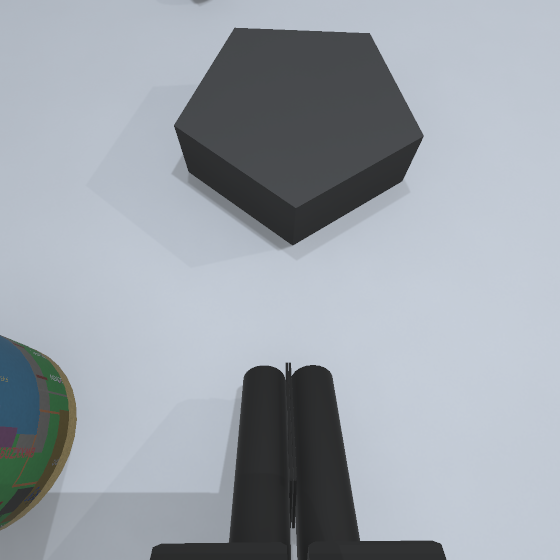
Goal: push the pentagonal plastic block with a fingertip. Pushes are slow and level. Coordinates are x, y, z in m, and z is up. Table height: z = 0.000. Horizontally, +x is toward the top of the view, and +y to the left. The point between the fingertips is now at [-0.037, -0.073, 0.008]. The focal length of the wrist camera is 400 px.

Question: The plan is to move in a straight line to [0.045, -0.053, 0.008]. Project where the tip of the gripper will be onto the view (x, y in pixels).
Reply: [231, 155]

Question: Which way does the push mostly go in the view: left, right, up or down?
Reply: up

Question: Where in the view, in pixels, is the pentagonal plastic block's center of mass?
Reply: [297, 126]

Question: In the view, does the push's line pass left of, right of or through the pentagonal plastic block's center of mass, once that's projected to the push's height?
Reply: Left of it

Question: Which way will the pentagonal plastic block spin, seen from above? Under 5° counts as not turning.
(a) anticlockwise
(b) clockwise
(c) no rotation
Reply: b
